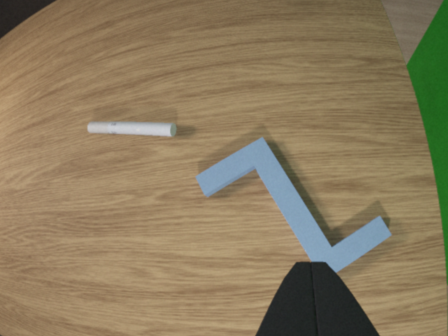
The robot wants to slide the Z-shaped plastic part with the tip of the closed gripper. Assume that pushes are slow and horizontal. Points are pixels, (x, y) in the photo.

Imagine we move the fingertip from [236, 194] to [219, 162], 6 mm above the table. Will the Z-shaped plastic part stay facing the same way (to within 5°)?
No.

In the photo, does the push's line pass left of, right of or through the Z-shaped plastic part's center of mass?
Left of it
